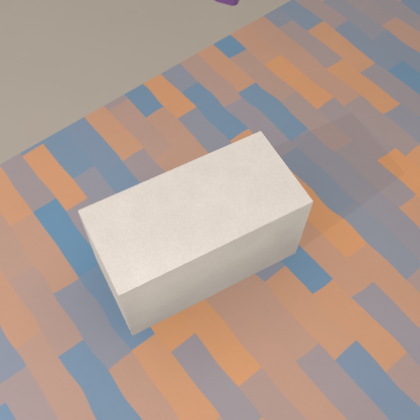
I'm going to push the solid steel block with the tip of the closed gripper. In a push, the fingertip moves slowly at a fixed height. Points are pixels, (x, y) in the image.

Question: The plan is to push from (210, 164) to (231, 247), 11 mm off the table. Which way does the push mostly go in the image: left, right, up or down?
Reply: down

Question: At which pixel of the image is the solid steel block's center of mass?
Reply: (196, 233)

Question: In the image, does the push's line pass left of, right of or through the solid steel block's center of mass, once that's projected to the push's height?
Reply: Right of it

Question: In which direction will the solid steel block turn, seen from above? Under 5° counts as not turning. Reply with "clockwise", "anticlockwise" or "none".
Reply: clockwise
